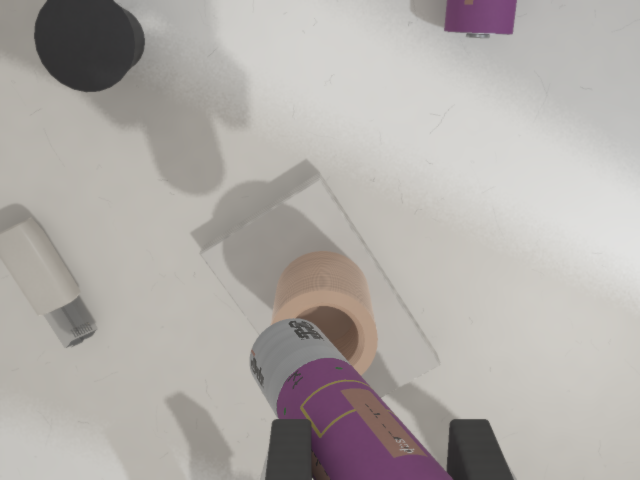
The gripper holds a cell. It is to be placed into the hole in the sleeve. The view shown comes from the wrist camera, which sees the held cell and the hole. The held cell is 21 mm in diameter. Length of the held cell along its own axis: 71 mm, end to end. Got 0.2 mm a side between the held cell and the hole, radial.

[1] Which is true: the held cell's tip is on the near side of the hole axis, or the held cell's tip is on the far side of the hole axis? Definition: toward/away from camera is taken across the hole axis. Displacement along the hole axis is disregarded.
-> near side

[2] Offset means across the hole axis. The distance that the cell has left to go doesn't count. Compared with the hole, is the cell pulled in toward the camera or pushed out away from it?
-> Pulled in

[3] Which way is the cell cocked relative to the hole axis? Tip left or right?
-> left

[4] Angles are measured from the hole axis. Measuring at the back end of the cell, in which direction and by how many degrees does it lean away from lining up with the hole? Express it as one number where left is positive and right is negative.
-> -21°

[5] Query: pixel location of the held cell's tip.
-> [288, 355]

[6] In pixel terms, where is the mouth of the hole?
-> [323, 341]

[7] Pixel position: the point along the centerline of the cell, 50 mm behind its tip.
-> [369, 467]

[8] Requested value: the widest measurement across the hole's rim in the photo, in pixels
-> 71 px

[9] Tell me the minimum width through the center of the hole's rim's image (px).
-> 64 px

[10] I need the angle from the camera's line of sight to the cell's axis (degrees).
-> 32°

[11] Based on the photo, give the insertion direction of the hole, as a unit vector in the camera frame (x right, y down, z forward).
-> [0.00, -0.31, 0.95]

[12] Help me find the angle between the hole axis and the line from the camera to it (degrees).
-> 26°

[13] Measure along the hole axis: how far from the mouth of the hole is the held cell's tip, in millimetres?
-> 26.7 mm

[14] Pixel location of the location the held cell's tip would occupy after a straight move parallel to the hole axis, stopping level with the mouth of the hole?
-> [292, 314]
